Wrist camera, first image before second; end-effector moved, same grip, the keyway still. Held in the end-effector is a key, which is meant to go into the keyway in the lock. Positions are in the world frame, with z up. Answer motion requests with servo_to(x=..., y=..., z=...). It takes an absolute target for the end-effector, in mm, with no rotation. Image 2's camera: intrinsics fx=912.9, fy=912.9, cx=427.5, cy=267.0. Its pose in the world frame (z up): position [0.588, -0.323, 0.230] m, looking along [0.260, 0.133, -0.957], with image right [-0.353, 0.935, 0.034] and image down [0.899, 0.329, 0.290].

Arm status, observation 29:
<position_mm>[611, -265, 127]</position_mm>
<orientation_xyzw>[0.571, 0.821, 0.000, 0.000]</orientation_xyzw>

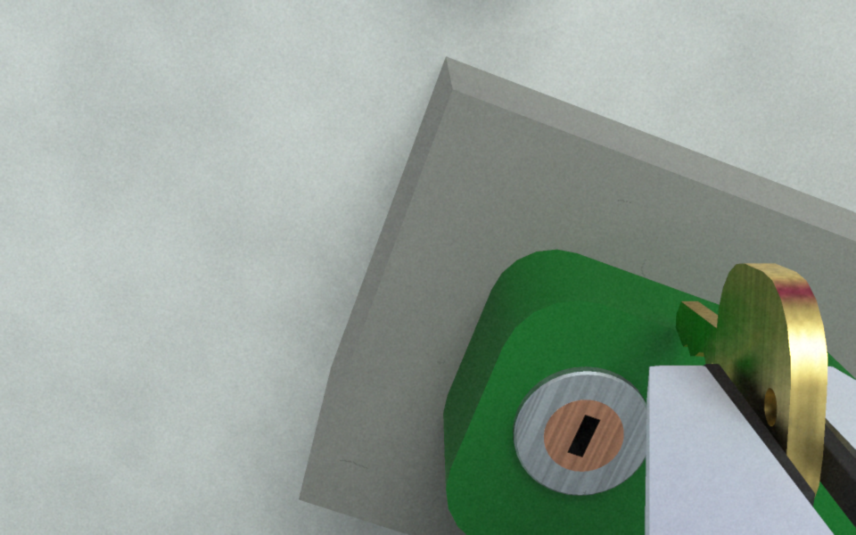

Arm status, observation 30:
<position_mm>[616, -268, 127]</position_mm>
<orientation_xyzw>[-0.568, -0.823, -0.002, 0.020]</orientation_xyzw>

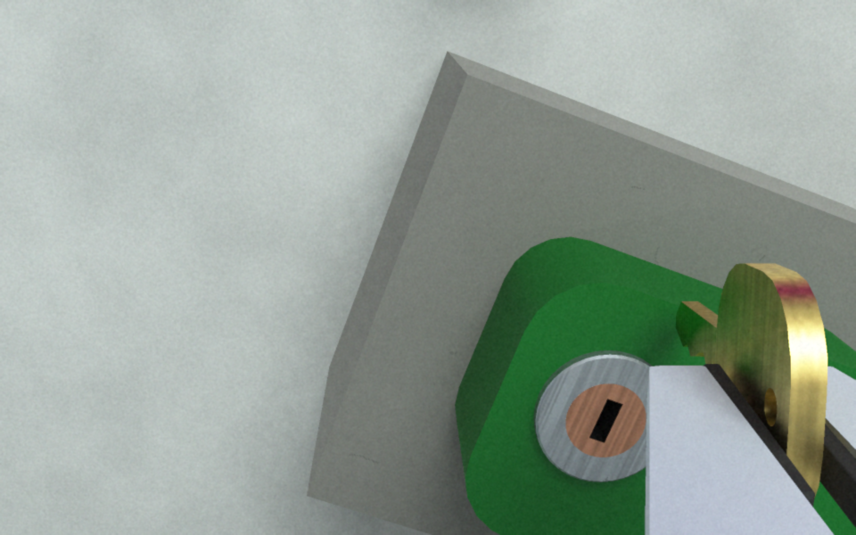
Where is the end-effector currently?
[616, -268, 127]
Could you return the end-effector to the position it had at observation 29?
servo_to(x=611, y=-265, z=127)
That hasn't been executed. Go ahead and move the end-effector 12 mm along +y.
servo_to(x=616, y=-256, z=127)
